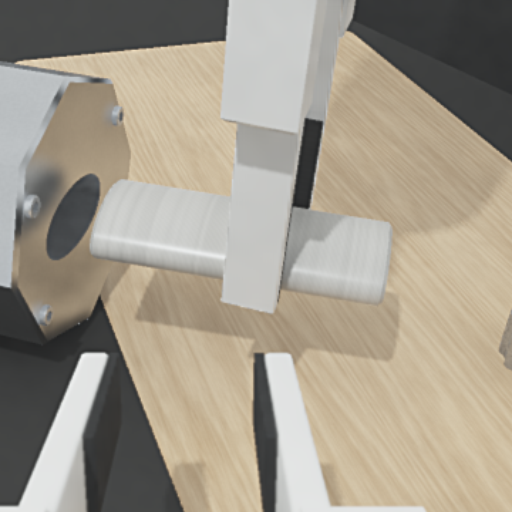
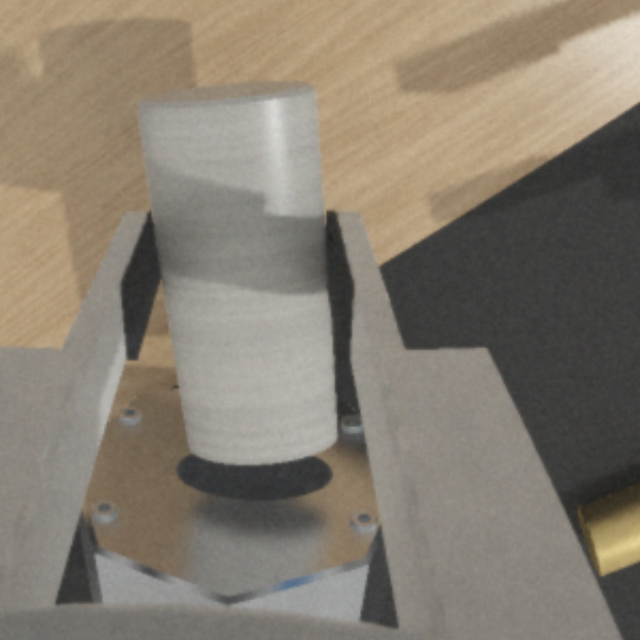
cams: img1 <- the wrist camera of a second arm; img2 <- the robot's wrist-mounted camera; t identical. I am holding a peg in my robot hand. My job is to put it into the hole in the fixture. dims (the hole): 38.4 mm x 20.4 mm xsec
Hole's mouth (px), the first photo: (74, 216)
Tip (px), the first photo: (106, 217)
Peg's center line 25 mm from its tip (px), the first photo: (189, 230)
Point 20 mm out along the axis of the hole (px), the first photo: (136, 228)
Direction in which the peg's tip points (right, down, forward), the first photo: [-0.98, -0.18, 0.11]
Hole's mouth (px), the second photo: (254, 471)
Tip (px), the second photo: (263, 445)
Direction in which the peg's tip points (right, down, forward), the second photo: [0.09, 0.93, 0.35]
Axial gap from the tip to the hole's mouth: 11.4 mm
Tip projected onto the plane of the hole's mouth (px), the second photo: (262, 480)
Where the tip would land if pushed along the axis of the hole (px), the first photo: (71, 210)

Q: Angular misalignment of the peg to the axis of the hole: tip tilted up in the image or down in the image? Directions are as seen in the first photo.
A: Down

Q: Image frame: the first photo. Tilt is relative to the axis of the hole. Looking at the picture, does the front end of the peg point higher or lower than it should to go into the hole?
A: lower

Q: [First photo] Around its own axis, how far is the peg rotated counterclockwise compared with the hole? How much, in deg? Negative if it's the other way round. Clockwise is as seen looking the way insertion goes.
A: 1

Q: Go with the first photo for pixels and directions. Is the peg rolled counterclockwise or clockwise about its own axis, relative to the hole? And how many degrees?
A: 1° counterclockwise

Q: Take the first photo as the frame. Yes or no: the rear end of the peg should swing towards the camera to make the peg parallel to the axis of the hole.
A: Yes

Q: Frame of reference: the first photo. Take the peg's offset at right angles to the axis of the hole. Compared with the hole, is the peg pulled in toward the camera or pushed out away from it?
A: Pulled in

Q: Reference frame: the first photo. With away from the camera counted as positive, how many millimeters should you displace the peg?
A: 3.5 mm

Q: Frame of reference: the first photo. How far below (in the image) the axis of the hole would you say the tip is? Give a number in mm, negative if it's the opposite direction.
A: -1.5

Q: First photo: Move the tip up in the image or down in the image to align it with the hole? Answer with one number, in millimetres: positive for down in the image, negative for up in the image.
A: 1.5
